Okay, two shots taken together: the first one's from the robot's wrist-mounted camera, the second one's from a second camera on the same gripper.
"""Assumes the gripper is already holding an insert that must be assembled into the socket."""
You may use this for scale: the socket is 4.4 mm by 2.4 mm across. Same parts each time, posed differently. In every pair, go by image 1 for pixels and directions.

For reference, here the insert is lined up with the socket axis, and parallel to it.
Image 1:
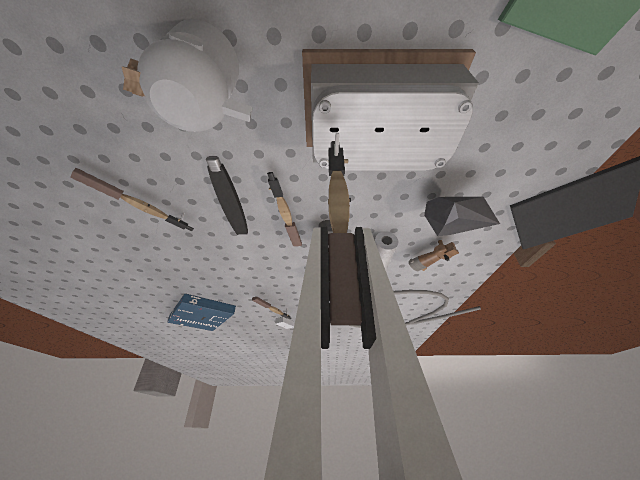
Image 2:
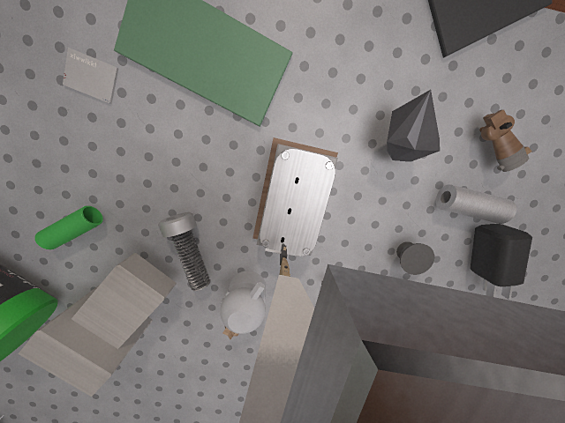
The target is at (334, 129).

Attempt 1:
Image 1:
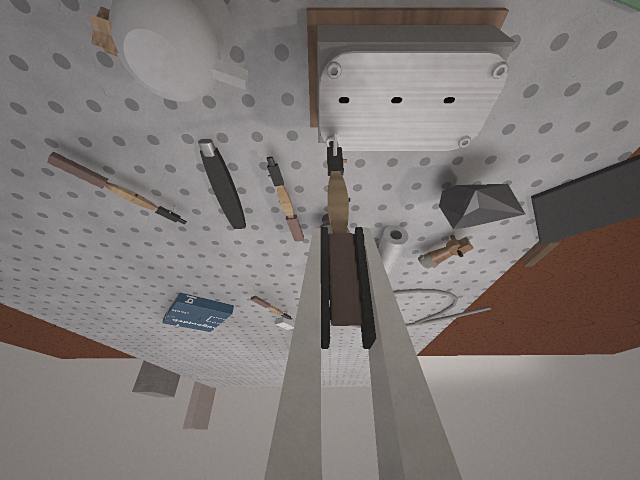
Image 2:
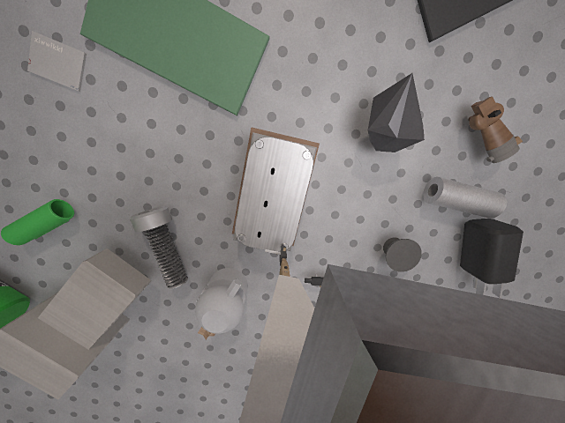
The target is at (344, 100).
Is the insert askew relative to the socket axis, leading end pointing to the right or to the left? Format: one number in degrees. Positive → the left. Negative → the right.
1

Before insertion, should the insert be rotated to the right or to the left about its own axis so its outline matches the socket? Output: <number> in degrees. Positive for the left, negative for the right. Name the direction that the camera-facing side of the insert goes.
0

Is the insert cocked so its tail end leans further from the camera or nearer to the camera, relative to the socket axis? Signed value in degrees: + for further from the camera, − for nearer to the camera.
0

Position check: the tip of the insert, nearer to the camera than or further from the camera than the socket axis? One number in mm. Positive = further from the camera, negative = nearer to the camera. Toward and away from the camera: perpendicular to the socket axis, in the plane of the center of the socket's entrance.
15.4
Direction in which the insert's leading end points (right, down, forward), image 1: [-0.01, -0.80, 0.60]
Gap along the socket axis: 3.8 mm

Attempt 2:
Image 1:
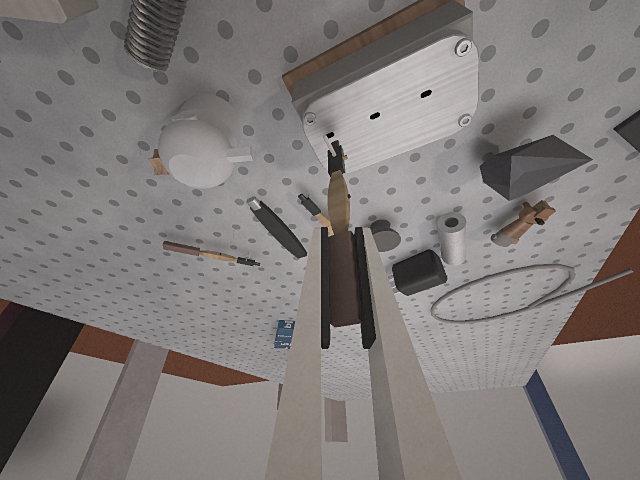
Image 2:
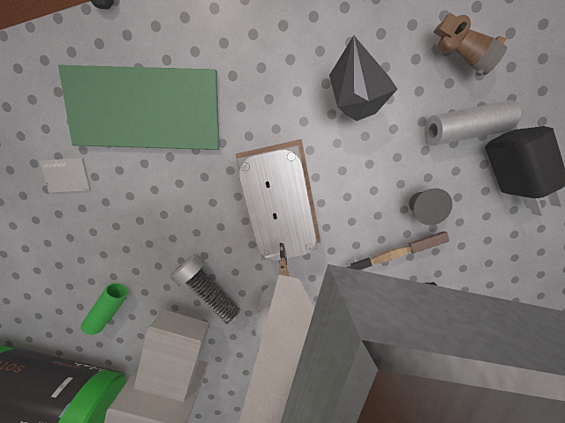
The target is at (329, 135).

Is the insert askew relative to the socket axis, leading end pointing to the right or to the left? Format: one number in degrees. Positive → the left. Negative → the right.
-1

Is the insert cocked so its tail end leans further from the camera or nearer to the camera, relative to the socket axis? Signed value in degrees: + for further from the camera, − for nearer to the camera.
2

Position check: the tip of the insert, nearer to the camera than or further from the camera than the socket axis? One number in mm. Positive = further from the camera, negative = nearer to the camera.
0.6
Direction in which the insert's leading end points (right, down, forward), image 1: [0.00, -0.80, 0.60]
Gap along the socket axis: 5.3 mm

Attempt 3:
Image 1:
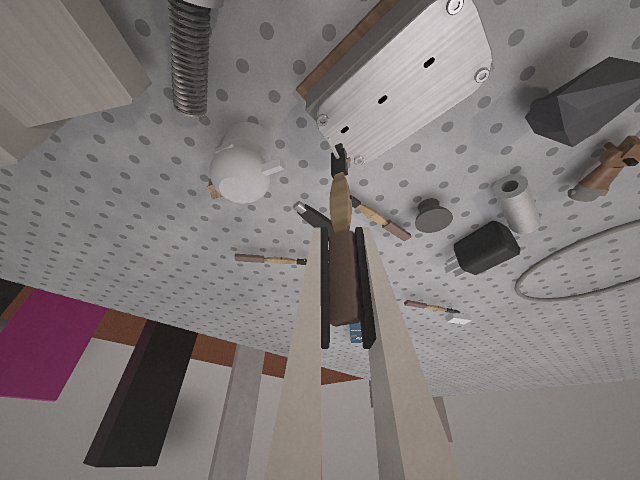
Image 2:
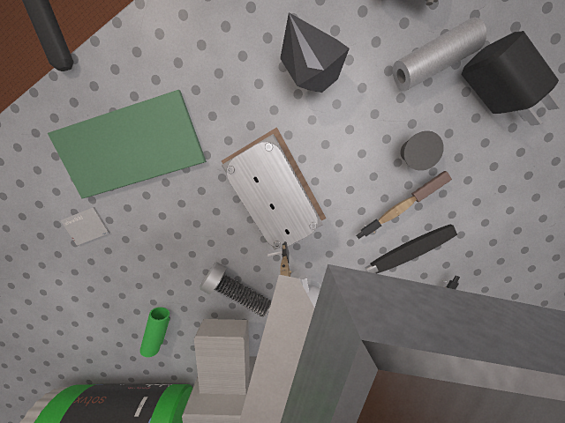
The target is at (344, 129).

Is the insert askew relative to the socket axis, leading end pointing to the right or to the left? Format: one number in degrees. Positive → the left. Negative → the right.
0

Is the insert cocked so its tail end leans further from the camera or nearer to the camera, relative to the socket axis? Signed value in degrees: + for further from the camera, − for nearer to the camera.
0

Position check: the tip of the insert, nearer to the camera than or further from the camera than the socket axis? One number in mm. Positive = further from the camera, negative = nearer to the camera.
-0.7
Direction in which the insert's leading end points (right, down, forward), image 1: [0.03, -0.78, 0.62]
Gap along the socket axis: 14.0 mm

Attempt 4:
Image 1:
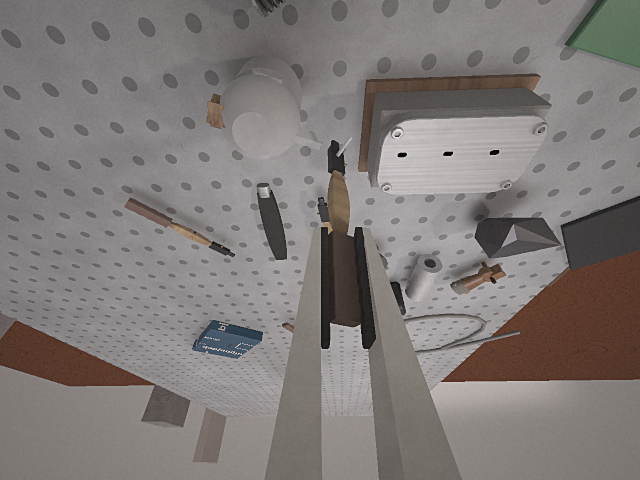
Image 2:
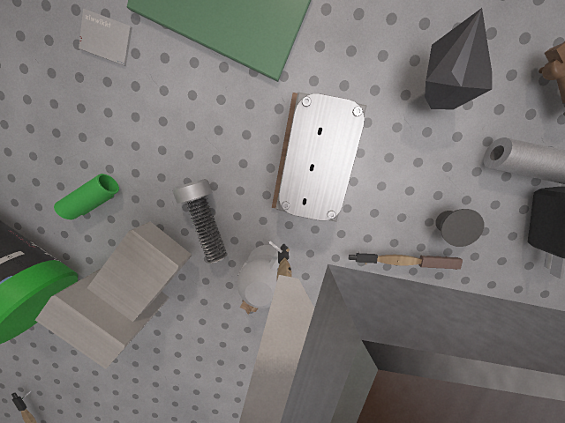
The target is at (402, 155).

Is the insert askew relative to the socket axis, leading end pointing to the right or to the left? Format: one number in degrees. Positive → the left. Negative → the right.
-1

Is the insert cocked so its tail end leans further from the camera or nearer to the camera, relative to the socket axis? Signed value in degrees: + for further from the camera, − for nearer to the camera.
4

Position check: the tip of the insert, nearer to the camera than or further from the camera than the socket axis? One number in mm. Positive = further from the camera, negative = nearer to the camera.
-16.4
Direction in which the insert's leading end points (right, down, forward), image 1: [0.00, -0.80, 0.60]
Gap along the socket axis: 1.2 mm

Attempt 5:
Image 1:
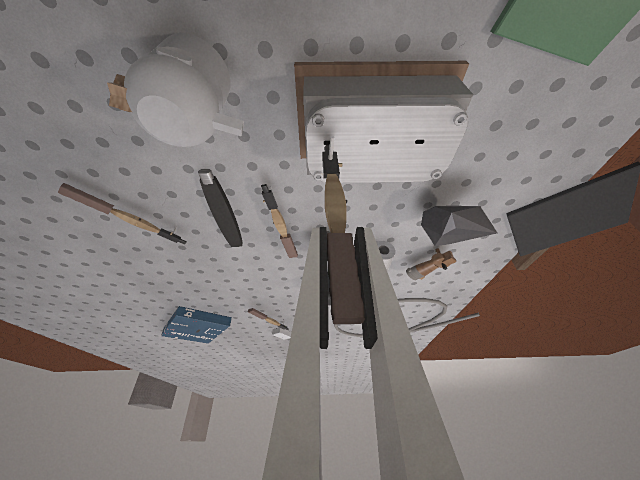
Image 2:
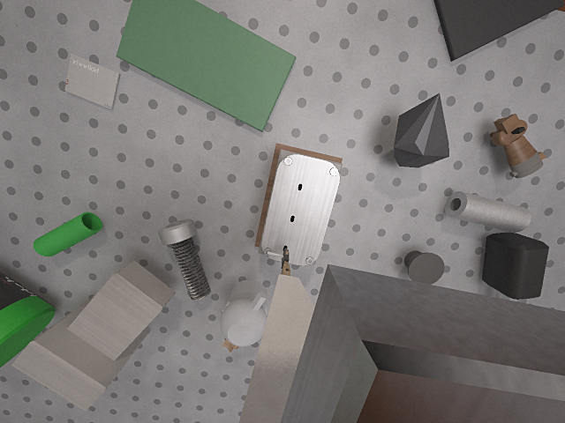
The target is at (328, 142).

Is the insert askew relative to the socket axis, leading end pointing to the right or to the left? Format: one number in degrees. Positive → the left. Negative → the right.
1

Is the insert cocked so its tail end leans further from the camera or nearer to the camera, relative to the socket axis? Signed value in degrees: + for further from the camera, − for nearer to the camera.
-1

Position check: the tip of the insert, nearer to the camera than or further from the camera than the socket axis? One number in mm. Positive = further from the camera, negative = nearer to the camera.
0.1
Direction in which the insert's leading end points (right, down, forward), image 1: [-0.04, -0.77, 0.63]
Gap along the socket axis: 3.5 mm
